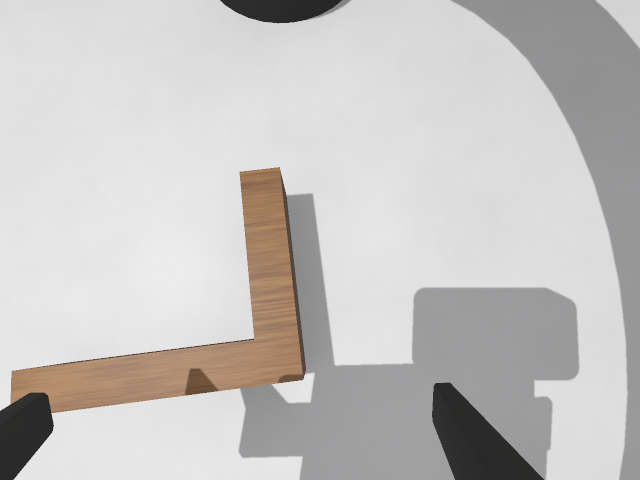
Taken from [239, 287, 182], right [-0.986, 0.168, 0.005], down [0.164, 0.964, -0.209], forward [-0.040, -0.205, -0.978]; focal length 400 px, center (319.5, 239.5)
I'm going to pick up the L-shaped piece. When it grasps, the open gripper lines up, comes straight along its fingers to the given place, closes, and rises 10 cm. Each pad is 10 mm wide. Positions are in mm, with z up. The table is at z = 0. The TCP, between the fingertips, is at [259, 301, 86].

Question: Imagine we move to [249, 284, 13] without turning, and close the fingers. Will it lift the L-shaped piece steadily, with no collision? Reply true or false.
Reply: false

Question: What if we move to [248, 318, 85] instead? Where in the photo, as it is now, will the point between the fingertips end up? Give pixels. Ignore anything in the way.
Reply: [302, 474]

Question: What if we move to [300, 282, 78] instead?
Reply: [72, 350]
